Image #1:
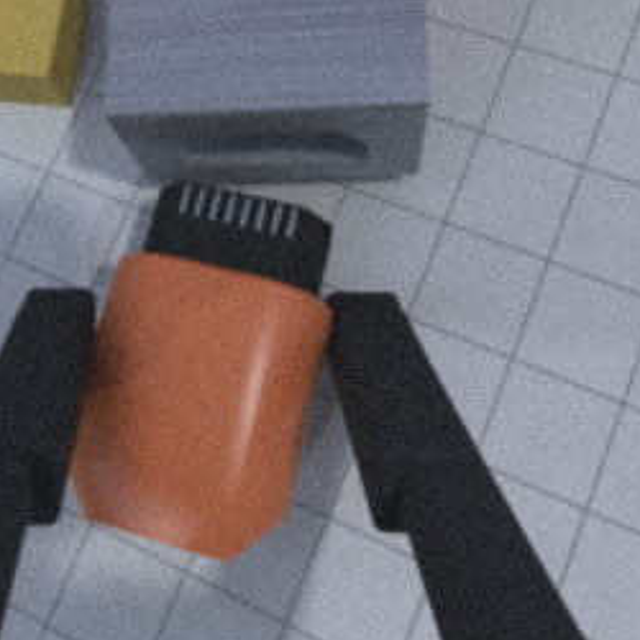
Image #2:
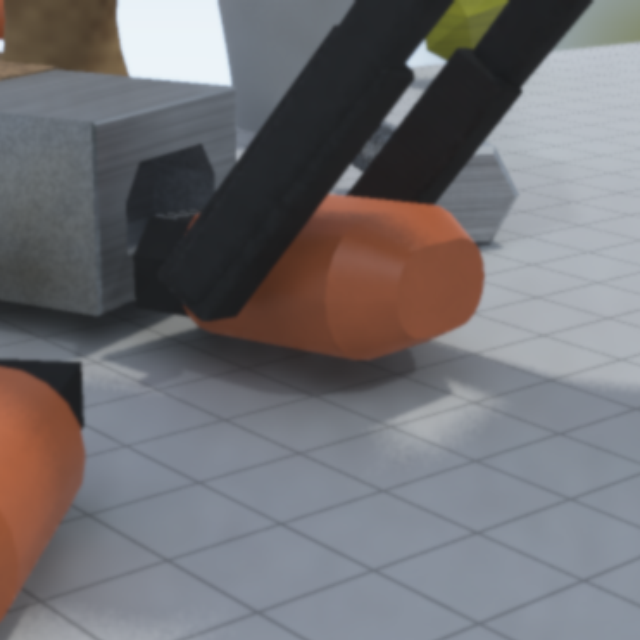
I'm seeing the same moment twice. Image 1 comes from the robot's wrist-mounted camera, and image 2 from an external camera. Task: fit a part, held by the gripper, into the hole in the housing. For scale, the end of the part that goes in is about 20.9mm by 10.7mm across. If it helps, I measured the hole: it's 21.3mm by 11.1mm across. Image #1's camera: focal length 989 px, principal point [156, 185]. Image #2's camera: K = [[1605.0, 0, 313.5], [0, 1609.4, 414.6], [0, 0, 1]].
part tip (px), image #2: [192, 251]
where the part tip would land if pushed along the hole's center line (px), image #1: [246, 166]
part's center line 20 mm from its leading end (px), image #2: [313, 269]
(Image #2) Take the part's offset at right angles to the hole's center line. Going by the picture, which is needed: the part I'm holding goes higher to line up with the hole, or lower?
higher
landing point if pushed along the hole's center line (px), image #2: [158, 246]
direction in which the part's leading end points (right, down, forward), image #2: [-0.76, -0.17, 0.63]
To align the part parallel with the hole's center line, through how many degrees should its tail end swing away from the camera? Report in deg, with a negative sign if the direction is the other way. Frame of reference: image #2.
14
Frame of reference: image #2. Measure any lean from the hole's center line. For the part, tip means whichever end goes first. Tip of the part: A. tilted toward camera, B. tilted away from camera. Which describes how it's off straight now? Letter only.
B
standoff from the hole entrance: 5 mm
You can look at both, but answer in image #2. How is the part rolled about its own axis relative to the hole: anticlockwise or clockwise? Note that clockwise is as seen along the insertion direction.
clockwise
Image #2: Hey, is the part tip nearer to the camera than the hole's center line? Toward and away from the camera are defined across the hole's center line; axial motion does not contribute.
yes
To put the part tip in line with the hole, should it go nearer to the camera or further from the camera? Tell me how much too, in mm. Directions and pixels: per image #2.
further, 2 mm
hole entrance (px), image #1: [271, 149]
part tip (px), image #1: [246, 207]
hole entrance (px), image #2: [172, 195]
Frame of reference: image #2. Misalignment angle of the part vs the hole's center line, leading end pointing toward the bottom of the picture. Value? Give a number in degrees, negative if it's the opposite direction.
0
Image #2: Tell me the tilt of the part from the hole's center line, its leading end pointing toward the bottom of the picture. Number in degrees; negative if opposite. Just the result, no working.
0
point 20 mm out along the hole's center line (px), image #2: [311, 212]
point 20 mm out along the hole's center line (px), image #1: [271, 324]
